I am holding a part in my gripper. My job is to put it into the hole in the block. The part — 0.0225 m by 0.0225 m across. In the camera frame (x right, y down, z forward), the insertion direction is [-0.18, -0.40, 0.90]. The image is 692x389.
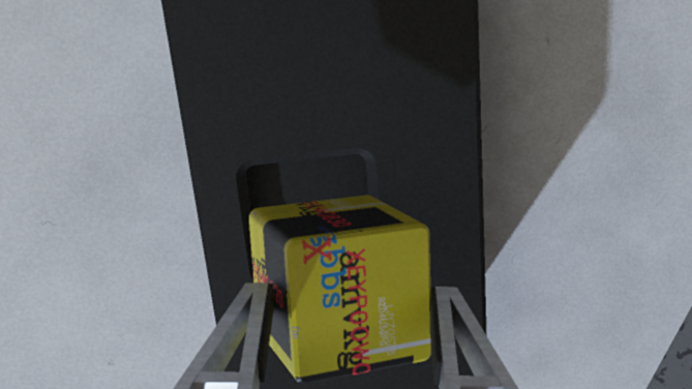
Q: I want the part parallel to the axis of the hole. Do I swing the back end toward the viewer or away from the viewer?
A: Away

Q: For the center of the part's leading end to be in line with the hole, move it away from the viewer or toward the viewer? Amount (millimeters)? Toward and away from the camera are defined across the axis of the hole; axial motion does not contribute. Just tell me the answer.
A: Away, 0.3 mm

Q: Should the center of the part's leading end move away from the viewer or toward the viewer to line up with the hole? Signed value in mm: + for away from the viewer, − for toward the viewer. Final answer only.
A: 0.3

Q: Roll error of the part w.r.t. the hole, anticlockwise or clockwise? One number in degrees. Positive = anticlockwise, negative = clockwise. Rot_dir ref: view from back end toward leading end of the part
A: -4.2

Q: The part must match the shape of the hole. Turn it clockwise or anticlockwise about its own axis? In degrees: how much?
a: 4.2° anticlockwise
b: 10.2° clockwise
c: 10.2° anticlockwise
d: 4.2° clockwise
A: a

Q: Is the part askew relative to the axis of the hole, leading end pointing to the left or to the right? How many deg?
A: Left, 14.4°

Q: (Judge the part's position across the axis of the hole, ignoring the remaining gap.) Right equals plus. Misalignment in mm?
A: -0.8 mm

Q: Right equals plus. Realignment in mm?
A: 0.8 mm

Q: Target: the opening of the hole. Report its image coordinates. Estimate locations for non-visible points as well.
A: (312, 218)

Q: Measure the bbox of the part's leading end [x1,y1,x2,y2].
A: [251, 196, 375, 331]

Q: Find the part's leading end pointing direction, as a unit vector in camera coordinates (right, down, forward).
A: [-0.40, -0.24, 0.88]

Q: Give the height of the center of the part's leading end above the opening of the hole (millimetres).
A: 21.4 mm

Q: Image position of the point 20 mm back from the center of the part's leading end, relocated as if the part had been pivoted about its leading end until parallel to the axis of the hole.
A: (326, 317)

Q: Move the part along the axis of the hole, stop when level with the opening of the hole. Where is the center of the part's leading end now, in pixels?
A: (307, 218)
